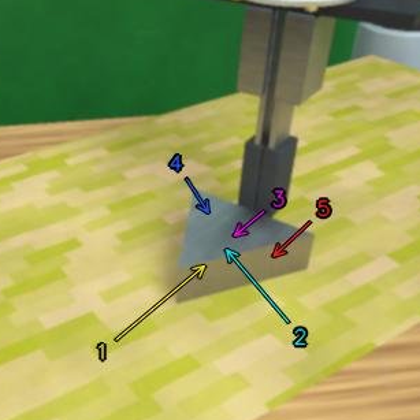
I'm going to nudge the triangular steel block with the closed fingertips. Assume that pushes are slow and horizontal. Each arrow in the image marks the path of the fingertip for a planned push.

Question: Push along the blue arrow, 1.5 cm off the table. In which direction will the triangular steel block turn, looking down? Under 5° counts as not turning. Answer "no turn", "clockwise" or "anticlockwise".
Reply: anticlockwise
